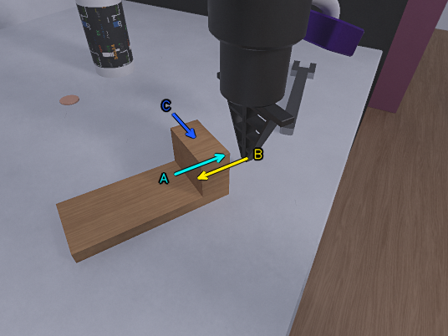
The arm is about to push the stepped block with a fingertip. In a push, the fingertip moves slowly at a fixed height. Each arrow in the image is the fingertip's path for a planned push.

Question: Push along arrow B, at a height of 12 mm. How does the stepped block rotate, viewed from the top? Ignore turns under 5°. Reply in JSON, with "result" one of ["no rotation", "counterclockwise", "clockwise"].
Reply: {"result": "no rotation"}
